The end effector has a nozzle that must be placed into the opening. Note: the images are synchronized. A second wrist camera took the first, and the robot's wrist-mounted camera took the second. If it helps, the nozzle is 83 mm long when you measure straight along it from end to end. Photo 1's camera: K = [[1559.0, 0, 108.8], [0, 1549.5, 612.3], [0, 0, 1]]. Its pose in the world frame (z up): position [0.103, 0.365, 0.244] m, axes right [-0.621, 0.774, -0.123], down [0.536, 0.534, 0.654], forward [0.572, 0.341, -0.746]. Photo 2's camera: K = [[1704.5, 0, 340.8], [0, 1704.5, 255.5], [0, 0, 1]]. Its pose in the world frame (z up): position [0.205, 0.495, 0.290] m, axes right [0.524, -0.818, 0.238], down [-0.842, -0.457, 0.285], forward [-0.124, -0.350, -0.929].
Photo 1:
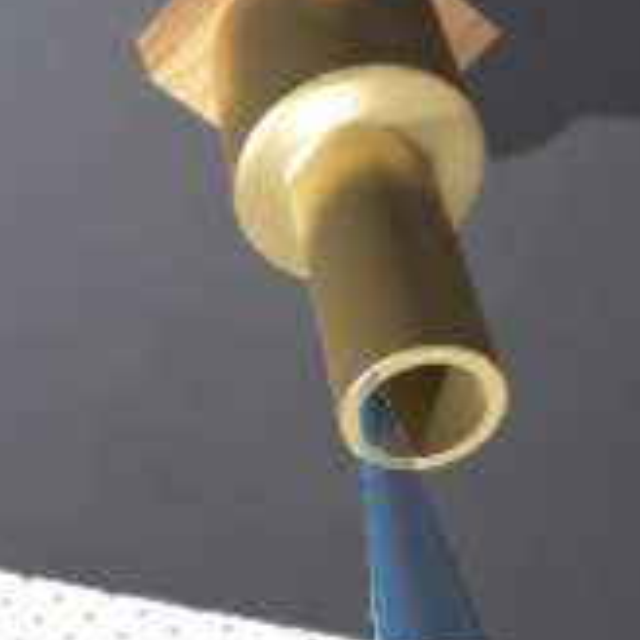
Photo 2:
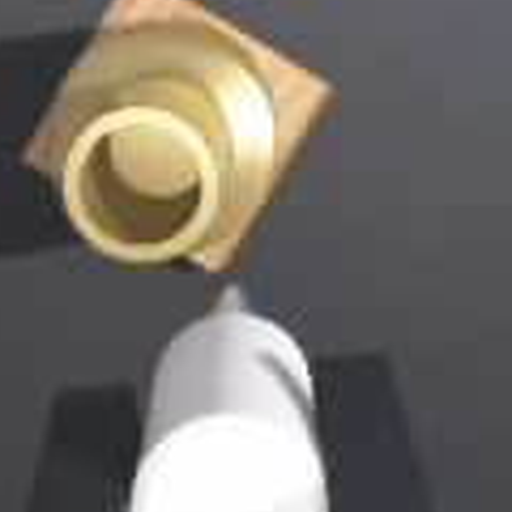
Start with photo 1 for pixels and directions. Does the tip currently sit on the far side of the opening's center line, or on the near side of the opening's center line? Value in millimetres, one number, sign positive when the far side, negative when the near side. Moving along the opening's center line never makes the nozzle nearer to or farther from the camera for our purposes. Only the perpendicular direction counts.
-16.2
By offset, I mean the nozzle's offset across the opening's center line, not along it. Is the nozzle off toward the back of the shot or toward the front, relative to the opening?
Toward the front
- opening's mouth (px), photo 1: (424, 412)
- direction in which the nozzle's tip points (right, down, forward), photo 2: [-0.06, -0.18, 0.98]
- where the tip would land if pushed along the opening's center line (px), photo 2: (234, 281)
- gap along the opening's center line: 8.5 mm
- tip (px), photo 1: (367, 374)
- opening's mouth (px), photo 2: (141, 185)
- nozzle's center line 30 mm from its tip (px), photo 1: (414, 576)
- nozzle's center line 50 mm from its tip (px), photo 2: (231, 401)
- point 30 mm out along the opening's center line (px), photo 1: (476, 599)
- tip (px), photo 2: (233, 294)
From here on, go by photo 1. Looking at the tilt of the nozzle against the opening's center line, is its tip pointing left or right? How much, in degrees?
right, 0.6 degrees
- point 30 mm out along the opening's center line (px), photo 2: (121, 222)
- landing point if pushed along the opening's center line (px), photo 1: (354, 325)
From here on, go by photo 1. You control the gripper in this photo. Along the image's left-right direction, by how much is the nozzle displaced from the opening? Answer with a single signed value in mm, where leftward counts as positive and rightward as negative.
+5.1 mm
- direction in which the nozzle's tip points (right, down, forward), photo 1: [-0.04, -0.76, 0.65]
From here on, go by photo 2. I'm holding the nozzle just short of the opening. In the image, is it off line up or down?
down
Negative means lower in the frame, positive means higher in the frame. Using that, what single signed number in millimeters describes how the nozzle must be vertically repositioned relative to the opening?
+12.4 mm
